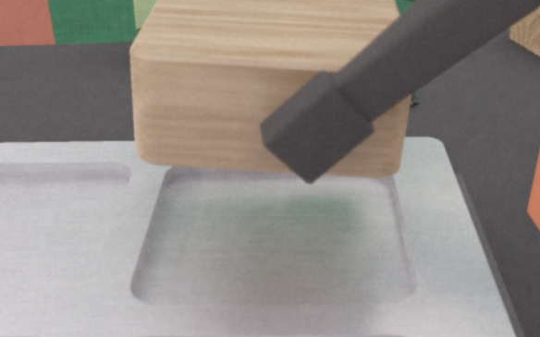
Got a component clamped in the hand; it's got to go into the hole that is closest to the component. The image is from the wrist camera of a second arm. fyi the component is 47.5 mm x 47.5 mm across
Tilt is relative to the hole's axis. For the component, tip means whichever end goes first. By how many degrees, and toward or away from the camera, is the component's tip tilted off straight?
2 degrees, away from the camera.

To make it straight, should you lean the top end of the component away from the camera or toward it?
away

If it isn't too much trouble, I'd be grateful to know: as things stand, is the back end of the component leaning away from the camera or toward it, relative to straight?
Toward

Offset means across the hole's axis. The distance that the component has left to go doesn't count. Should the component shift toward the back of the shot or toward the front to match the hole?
Toward the front

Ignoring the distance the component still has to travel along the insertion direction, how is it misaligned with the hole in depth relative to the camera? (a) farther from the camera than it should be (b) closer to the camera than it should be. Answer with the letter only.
a

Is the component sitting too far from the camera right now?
Yes

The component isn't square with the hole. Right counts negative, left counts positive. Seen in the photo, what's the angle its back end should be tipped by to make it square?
4°

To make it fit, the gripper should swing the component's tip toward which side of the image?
Right

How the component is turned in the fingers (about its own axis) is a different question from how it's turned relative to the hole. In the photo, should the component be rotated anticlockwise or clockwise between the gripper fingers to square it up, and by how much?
It should be rotated 8° anticlockwise between the fingers.

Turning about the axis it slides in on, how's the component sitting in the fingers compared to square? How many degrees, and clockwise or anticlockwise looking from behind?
8 degrees clockwise
